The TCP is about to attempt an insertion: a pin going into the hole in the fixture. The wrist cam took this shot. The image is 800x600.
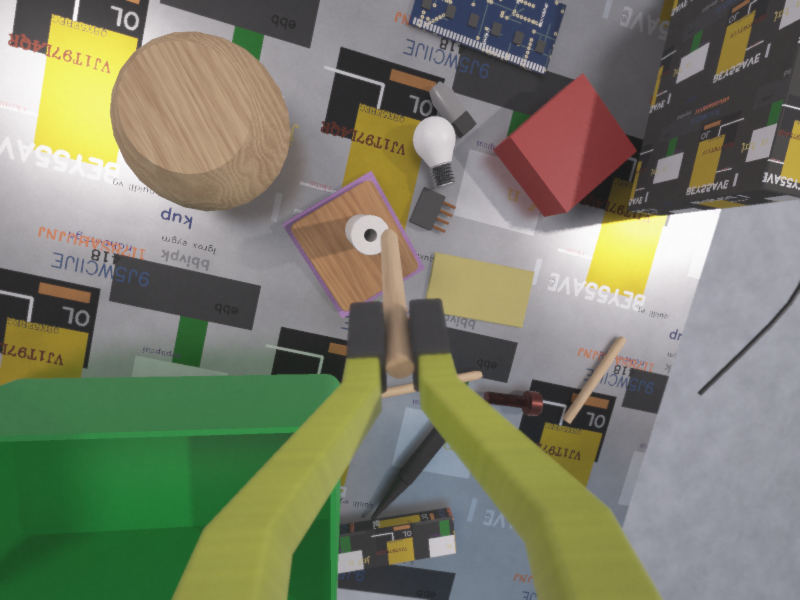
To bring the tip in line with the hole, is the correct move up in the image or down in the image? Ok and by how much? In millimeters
3.4 mm down
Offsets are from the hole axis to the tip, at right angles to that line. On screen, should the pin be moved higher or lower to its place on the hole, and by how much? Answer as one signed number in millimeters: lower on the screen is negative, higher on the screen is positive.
-3.4 mm
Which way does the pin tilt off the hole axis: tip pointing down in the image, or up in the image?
up
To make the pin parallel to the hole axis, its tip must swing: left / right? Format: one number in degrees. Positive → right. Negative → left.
-6
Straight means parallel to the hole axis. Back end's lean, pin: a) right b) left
b
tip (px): (388, 234)
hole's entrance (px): (370, 235)
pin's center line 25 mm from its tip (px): (391, 269)
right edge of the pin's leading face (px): (394, 234)
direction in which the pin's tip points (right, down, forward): [-0.05, -0.55, 0.83]
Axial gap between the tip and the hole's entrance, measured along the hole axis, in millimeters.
Hard to tell from nearly end-on: about 45 to 64 mm. A side view would help.
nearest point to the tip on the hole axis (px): (387, 244)
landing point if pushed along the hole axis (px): (371, 227)
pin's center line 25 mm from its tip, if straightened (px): (402, 239)
